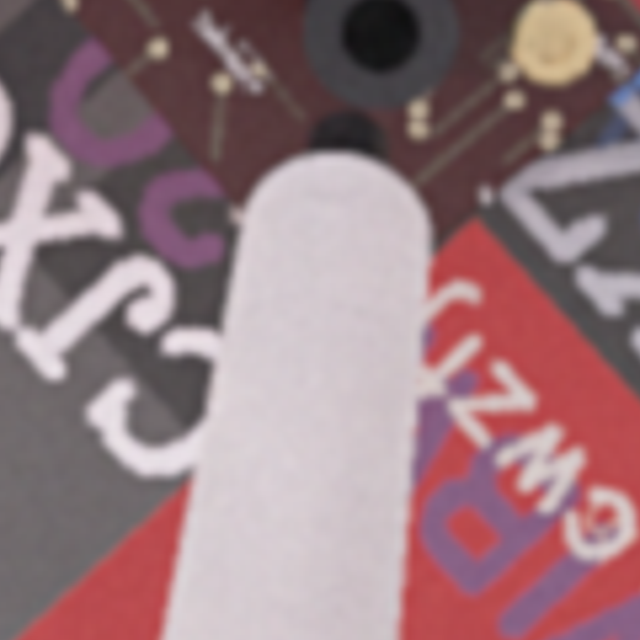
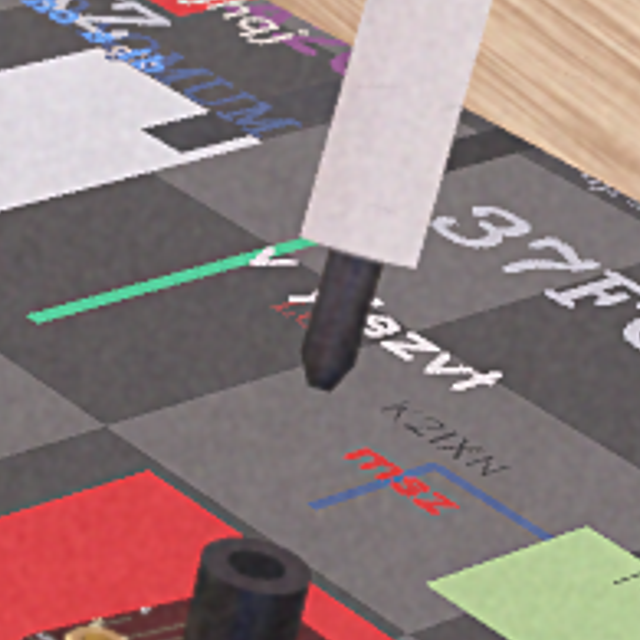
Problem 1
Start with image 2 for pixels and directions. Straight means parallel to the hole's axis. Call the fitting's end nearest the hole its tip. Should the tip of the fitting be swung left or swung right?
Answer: It should be swung right.
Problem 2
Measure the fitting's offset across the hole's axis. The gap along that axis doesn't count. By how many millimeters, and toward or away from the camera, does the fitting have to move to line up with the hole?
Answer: 3 mm toward the camera.
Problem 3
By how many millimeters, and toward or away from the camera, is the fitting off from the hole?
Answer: 3 mm away from the camera.
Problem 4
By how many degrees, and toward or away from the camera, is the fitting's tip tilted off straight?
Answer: 19 degrees, toward the camera.
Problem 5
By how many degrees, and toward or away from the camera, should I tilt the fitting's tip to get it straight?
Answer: 19 degrees, away from the camera.
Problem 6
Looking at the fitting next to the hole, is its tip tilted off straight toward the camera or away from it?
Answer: Its tip is tilted off toward the camera.
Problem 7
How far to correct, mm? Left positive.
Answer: 2 mm
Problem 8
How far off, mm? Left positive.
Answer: -2 mm
